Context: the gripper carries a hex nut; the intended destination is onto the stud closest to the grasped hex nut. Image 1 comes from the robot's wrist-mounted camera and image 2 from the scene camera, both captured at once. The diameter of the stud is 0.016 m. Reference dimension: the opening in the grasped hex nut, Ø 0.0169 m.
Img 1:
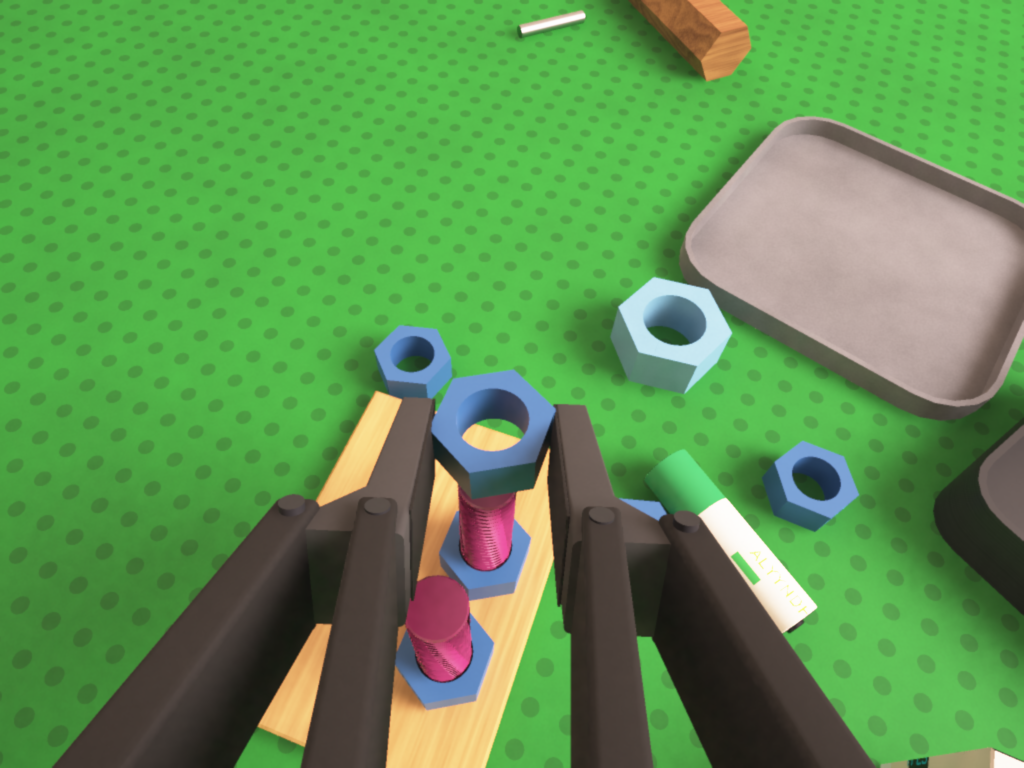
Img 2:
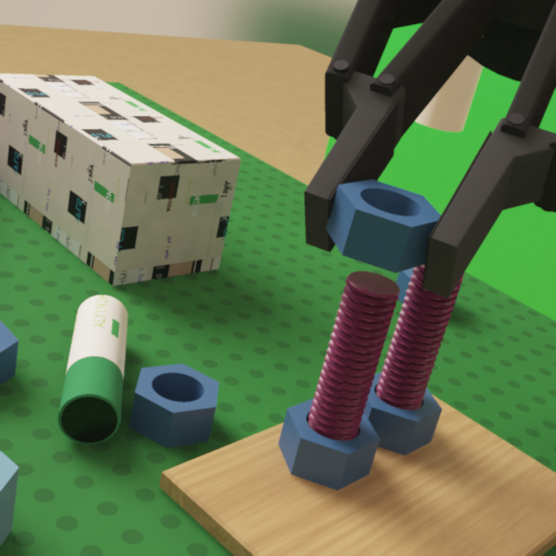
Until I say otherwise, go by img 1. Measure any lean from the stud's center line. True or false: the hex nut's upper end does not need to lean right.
false
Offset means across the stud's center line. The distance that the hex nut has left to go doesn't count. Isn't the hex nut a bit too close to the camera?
No
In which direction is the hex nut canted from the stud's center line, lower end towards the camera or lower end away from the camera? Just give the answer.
Towards
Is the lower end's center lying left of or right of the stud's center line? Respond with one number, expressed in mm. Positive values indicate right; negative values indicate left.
1.2
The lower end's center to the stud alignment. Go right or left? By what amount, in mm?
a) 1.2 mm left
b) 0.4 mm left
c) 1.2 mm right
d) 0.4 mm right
a
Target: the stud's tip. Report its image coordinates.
(487,481)
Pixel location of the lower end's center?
(493,448)
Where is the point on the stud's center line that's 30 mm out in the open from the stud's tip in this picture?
(489,424)
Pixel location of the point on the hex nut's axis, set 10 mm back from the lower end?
(492,426)
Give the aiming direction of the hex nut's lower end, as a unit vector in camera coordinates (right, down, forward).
[0.01, 0.57, 0.82]
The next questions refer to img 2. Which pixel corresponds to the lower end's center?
(376,246)
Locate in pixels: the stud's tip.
(374,282)
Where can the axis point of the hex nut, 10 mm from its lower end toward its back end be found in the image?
(387,214)
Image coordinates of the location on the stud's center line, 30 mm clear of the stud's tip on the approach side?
(402,182)
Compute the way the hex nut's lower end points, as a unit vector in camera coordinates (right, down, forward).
[-0.23, 0.86, 0.45]
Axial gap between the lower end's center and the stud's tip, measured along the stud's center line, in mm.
11.7 mm
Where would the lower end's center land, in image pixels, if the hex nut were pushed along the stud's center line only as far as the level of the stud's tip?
(365,284)
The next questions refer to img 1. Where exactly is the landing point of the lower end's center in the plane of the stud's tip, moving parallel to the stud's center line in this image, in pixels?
(492,468)
